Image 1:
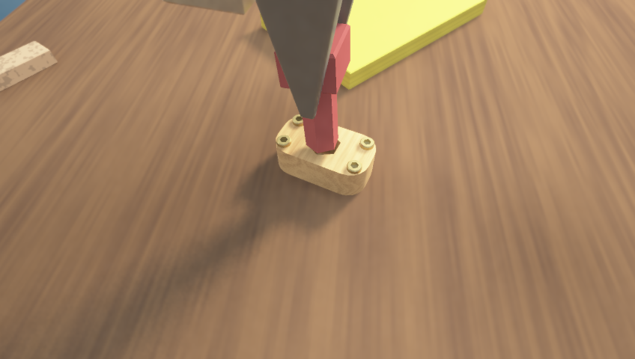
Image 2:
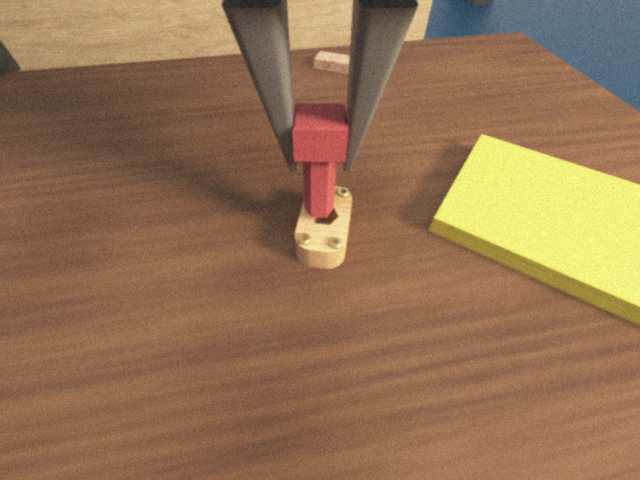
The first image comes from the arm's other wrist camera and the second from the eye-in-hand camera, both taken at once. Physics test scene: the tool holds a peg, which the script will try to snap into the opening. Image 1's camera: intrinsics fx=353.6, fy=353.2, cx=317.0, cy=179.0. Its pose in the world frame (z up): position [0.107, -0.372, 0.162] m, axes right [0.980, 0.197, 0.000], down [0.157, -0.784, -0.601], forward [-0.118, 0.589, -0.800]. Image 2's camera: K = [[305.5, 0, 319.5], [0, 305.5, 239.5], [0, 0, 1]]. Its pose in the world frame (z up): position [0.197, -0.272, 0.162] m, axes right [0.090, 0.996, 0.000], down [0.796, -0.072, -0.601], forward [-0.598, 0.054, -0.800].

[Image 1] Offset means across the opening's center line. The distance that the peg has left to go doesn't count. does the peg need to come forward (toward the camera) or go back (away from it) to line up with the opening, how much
back, 3.0 mm

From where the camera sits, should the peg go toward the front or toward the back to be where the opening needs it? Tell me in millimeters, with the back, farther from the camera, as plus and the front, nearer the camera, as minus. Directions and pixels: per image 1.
+3.0 mm

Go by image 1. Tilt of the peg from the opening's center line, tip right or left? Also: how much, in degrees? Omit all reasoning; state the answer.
right, 4°

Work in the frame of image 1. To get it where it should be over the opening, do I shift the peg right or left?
right

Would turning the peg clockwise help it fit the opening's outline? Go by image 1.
Yes.

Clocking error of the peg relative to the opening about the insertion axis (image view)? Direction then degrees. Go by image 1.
CCW 9 deg
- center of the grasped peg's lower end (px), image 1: (322, 141)
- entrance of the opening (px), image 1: (324, 143)
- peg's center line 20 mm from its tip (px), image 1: (319, 107)
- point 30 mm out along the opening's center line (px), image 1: (325, 93)
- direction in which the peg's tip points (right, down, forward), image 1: [0.07, 0.63, 0.77]
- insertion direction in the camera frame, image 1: [0.00, 0.60, 0.80]
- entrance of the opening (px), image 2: (324, 214)
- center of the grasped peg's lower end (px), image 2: (318, 208)
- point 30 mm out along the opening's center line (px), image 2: (325, 171)
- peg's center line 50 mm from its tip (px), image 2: (320, 117)
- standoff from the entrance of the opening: 4.8 mm
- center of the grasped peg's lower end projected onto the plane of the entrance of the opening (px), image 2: (318, 214)
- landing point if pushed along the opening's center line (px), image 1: (322, 148)
